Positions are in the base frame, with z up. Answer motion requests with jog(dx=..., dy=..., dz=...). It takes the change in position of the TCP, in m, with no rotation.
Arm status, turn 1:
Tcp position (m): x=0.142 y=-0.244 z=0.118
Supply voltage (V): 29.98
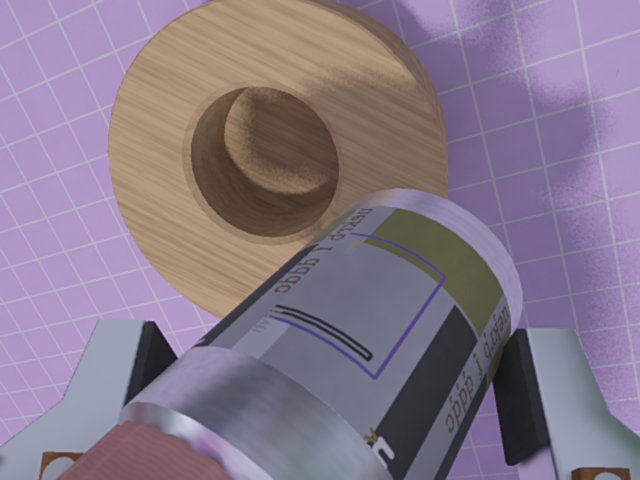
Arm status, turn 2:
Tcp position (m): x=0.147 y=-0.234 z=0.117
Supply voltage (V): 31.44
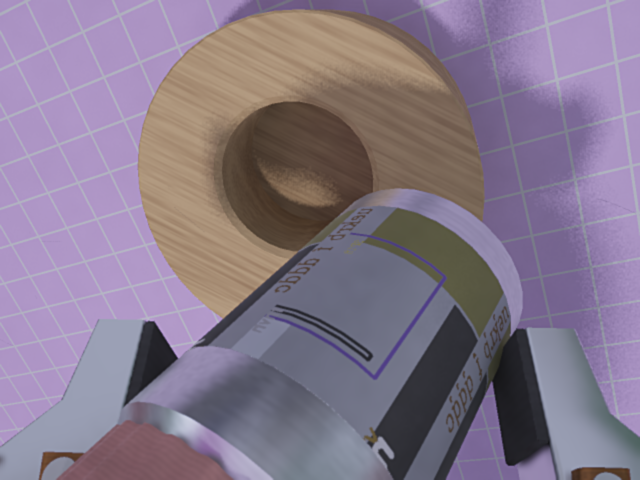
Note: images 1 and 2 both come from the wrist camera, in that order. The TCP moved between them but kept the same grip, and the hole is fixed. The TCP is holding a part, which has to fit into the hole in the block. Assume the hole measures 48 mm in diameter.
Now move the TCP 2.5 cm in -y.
jog(dx=0.000, dy=-0.025, dz=0.000)
